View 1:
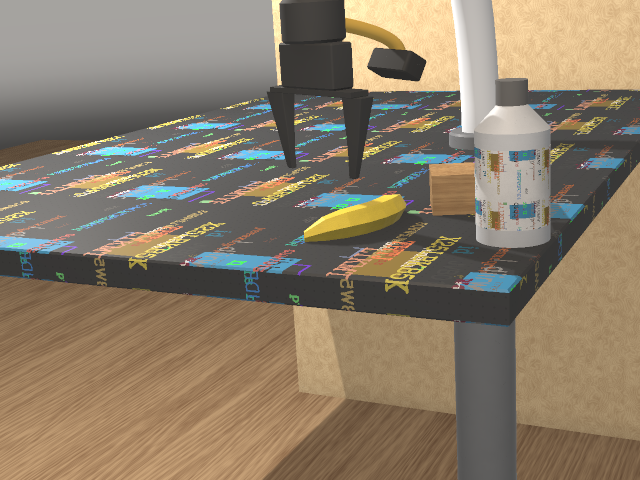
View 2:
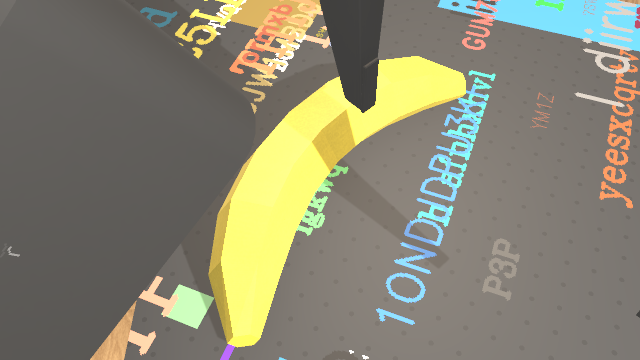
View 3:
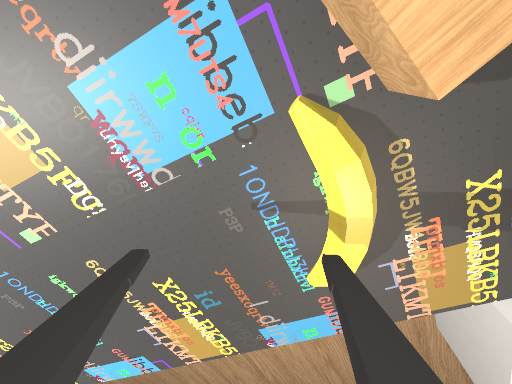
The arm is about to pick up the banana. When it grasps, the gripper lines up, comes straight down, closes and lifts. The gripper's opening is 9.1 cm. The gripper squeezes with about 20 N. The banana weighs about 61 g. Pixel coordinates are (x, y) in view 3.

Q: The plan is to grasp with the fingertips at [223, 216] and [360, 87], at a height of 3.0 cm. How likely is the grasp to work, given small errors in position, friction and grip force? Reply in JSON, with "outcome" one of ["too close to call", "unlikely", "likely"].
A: {"outcome": "unlikely"}
